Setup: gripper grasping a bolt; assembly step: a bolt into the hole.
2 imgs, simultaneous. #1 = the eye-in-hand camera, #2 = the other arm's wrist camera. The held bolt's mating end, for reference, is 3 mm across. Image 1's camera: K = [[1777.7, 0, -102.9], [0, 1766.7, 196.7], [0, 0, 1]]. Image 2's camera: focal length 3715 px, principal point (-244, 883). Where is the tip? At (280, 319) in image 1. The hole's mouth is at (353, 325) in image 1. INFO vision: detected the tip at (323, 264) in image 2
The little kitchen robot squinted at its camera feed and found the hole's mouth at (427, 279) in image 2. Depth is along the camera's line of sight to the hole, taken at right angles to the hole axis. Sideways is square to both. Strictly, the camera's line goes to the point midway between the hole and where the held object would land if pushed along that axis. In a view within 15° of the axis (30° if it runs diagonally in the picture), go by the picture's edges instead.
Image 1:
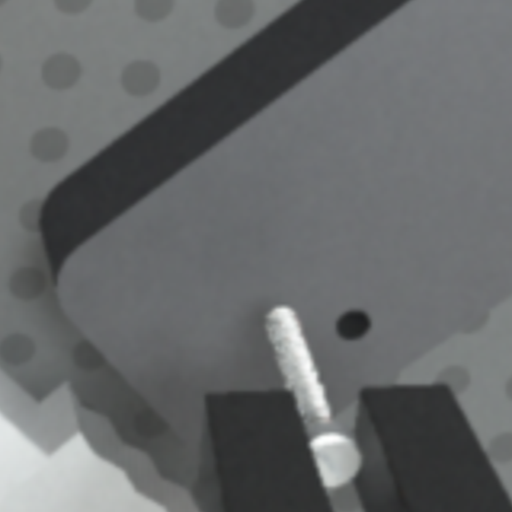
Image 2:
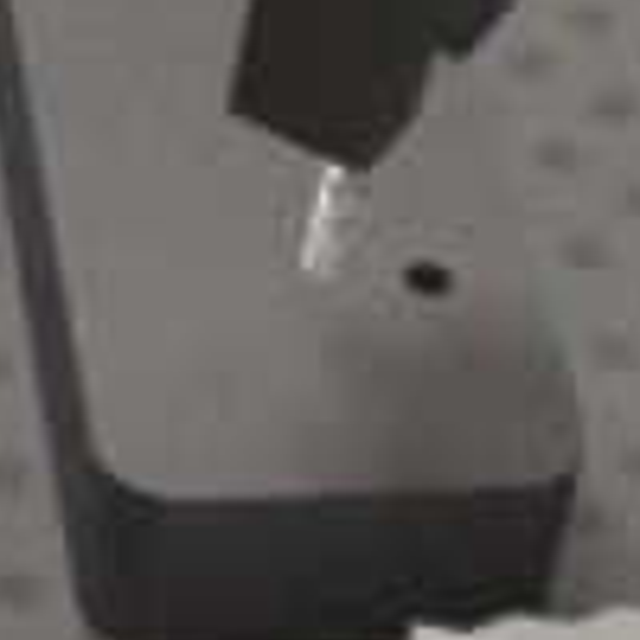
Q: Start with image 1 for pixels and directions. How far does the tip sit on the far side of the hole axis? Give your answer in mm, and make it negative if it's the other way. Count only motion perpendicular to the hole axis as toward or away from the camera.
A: -7.7
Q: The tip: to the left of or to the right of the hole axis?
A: Left
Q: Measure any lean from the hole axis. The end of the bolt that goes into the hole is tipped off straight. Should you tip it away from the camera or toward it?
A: away
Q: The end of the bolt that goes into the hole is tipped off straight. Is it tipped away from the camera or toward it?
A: toward
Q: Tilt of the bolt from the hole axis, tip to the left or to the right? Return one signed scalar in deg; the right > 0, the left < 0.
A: 4
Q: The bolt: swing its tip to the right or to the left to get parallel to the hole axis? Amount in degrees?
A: 4 degrees left
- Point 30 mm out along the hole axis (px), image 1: (449, 497)
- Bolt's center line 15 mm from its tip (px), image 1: (313, 416)
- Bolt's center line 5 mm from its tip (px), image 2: (339, 210)
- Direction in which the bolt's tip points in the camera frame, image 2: [-0.08, 0.59, 0.81]
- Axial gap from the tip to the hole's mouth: 5.4 mm
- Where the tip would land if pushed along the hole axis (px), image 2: (313, 325)
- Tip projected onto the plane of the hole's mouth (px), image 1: (267, 293)
